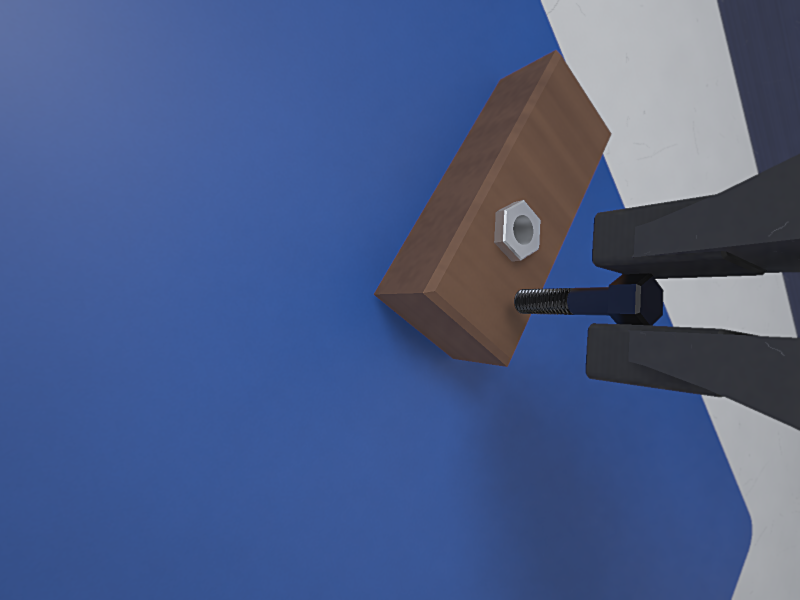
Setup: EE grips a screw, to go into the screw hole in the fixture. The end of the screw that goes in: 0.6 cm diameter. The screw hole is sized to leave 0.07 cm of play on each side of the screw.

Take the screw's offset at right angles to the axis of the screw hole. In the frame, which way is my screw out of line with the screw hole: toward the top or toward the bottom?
bottom

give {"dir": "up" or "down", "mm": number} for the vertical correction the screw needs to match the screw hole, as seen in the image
{"dir": "up", "mm": 17.1}

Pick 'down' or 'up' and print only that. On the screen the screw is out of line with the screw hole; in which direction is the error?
down

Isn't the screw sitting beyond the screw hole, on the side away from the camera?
No

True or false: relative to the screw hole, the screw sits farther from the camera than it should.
False
